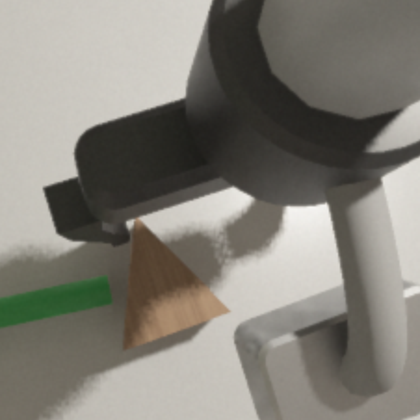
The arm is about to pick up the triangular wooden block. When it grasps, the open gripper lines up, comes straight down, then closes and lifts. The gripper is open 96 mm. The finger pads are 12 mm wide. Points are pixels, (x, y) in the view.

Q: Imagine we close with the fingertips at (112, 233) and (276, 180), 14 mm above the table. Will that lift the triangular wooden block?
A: No.
